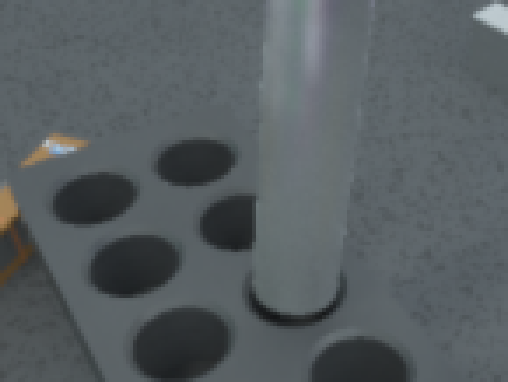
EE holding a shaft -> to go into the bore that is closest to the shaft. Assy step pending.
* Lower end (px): x=295, y=285
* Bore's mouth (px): x=294, y=287
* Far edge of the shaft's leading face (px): x=292, y=258
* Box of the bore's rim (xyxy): [248, 255, 340, 322]
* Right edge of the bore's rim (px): x=340, y=283
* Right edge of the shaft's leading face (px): x=336, y=285
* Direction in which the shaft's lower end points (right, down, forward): [-0.13, 0.77, 0.63]
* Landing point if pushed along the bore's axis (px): x=296, y=292
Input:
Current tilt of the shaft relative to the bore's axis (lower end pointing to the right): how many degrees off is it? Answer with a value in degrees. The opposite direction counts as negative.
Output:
-7
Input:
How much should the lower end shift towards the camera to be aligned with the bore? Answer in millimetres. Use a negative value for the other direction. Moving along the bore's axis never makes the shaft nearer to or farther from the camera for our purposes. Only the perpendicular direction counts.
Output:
-2
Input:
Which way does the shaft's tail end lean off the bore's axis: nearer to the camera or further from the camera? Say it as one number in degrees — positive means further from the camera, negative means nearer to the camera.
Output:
4
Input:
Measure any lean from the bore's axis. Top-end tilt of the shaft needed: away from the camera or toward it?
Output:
The top end needs tilting 4° toward the camera.
